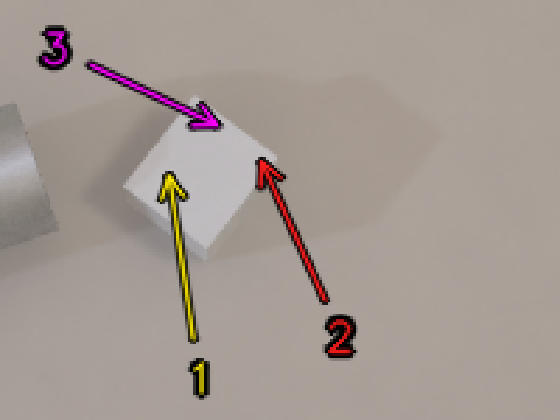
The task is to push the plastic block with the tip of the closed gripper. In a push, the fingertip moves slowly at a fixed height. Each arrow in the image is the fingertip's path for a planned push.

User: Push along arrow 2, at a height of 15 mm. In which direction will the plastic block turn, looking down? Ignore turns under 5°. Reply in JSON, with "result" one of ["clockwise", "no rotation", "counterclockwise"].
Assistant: {"result": "counterclockwise"}
